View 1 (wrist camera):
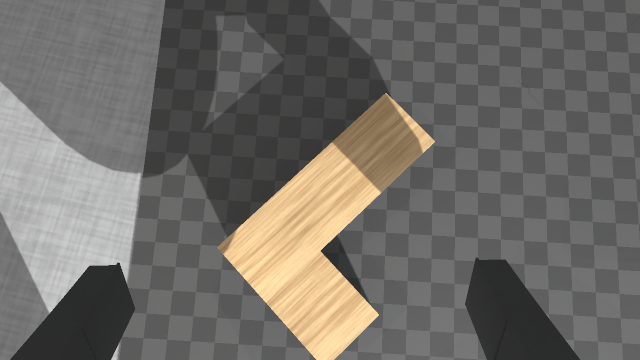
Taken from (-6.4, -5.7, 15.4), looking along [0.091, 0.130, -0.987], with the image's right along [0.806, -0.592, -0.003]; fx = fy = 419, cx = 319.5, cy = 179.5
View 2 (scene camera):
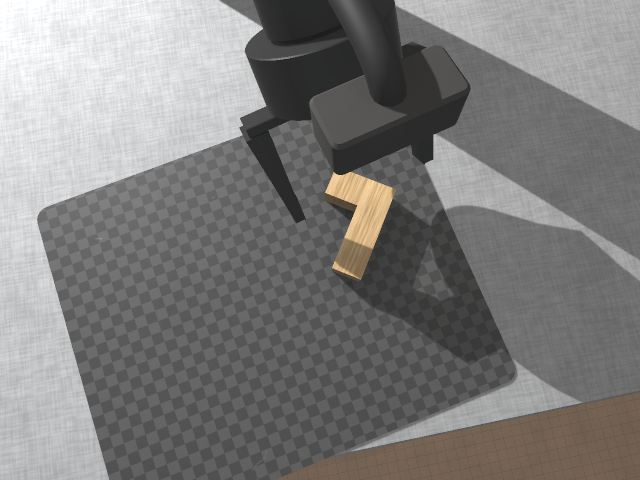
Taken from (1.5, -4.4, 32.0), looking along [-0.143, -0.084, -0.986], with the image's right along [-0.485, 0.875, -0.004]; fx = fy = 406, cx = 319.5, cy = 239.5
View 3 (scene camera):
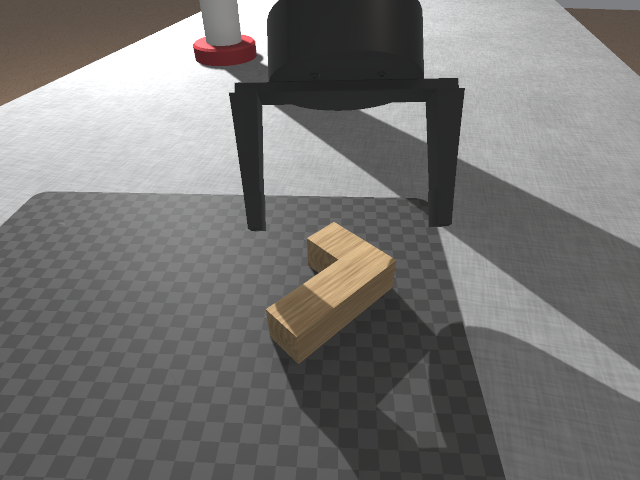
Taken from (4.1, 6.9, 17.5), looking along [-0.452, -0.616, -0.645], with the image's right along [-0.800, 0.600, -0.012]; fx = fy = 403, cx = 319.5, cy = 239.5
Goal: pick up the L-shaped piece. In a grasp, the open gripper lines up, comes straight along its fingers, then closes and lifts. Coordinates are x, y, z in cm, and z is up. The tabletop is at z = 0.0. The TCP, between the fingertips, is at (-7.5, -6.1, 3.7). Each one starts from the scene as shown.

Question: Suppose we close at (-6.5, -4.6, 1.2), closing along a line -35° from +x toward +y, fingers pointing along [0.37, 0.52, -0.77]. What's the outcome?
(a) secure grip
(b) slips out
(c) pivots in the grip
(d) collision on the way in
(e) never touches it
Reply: a

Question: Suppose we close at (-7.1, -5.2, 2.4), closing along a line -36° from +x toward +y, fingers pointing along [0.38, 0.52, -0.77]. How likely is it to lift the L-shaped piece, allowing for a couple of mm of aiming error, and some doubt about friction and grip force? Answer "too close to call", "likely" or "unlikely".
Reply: too close to call

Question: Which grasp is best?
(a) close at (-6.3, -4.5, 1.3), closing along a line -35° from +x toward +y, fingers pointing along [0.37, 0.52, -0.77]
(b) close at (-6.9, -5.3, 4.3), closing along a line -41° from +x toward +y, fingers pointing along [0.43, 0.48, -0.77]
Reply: (a)
